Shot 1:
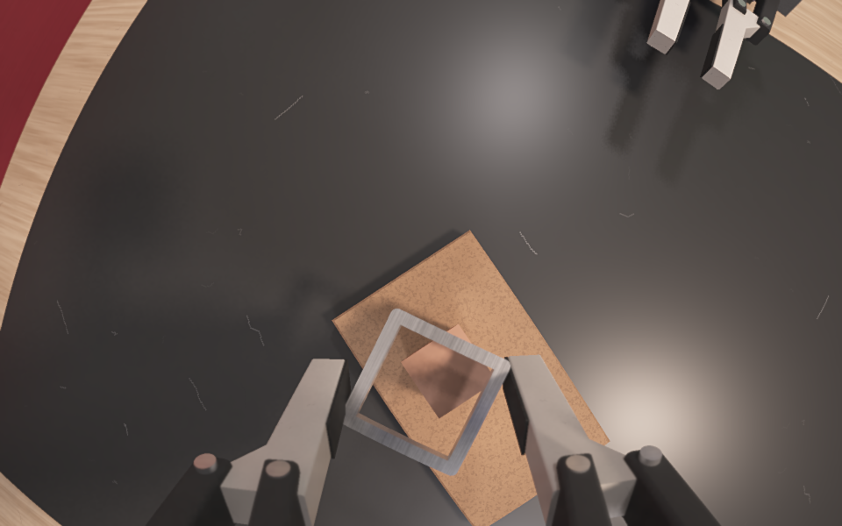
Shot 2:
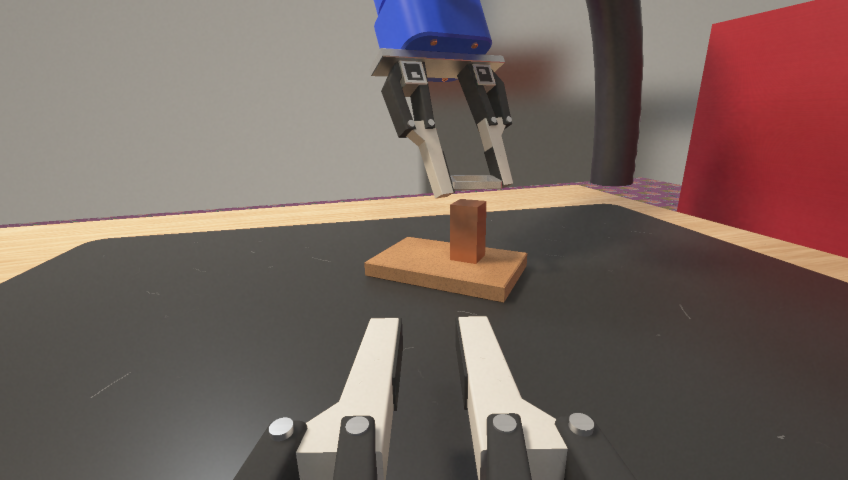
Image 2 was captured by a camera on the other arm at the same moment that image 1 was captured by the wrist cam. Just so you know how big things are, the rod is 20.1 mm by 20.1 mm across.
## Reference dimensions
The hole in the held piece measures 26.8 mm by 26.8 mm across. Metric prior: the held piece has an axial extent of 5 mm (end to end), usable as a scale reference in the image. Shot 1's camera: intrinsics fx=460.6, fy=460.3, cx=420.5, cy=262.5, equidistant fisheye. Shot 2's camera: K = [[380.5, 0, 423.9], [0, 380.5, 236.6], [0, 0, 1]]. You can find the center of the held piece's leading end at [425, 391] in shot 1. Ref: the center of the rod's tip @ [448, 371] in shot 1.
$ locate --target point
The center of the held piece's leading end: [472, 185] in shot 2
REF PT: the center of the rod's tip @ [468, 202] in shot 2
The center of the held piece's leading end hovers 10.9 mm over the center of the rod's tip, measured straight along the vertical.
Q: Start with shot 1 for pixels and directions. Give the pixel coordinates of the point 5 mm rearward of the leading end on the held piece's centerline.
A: [424, 394]
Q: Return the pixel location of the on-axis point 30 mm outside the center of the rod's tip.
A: [454, 380]
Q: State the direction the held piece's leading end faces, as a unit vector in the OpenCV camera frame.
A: [0.04, 0.16, 0.99]
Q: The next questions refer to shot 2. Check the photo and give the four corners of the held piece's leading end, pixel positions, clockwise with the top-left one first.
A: [446, 182], [490, 181], [502, 188], [452, 189]
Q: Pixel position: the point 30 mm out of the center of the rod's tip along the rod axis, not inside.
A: [469, 159]
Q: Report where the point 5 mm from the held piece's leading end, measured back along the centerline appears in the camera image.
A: [472, 178]
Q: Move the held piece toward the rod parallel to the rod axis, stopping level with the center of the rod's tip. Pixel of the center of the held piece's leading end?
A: [472, 200]
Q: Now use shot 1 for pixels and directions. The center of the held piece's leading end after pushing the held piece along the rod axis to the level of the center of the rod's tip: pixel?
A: [425, 387]
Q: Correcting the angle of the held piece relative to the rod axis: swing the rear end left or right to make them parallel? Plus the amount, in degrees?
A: right, 2°
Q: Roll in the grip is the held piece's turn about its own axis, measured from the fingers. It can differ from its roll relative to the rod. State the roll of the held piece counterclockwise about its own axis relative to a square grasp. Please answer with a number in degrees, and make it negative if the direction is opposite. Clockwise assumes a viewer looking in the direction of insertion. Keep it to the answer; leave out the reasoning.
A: -27
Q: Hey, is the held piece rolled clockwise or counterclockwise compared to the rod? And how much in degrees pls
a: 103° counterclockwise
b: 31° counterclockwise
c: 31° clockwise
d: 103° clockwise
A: b
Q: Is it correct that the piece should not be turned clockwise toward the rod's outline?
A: No
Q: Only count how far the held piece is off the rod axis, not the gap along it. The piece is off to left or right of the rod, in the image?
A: Left
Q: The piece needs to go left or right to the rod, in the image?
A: Right
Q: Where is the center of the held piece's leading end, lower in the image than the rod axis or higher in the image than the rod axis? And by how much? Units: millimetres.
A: lower, 4.6 mm
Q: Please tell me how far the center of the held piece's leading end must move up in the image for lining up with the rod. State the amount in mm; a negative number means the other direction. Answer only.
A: 4.6
